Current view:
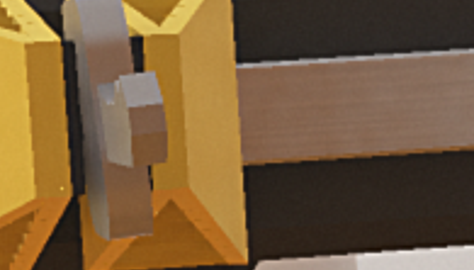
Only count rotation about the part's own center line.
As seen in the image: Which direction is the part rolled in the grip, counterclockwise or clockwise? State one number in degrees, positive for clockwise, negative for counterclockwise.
-4
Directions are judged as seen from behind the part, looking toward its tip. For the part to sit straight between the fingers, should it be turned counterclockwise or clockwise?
Counterclockwise
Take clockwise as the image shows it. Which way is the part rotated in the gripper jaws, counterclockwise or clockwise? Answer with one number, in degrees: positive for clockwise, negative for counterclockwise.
-4
